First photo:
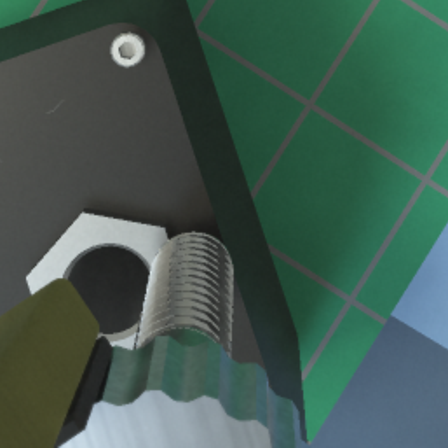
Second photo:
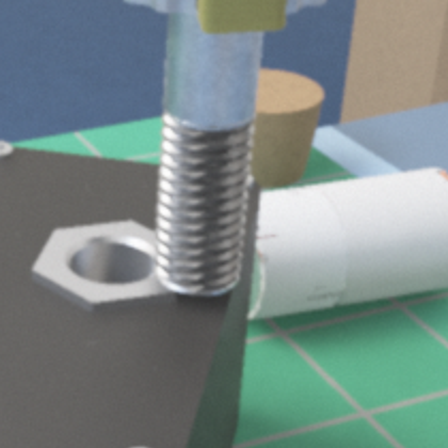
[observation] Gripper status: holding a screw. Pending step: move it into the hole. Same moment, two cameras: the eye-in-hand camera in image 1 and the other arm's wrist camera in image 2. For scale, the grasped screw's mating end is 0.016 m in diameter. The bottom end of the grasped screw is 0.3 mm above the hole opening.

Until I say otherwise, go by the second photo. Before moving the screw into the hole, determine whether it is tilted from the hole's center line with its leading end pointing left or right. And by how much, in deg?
0°
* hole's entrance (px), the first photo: [108, 292]
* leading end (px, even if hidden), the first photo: [192, 271]
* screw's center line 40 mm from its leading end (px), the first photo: [175, 404]
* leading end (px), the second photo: [196, 274]
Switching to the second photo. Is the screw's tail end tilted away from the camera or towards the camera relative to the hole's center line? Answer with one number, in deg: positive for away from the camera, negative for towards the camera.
-1
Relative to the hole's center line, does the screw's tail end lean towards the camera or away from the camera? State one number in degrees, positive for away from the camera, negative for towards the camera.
-1
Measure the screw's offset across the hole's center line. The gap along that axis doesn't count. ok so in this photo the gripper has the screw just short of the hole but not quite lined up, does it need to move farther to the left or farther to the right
farther to the left
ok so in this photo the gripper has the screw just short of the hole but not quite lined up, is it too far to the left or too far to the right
too far to the right
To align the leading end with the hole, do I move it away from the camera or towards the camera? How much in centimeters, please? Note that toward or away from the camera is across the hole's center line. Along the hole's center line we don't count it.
away, 0.43 cm
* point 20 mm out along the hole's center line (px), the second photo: [116, 165]
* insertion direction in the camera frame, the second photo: [0.03, 0.87, 0.49]
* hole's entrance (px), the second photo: [112, 259]
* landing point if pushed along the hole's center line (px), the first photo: [192, 270]
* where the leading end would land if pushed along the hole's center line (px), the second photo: [196, 276]
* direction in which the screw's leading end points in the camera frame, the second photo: [0.04, 0.86, 0.51]
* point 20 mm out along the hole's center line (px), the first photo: [88, 352]
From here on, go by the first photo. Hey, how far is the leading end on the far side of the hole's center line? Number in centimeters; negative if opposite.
-0.73
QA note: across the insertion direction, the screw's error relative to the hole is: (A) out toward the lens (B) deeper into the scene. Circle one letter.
A
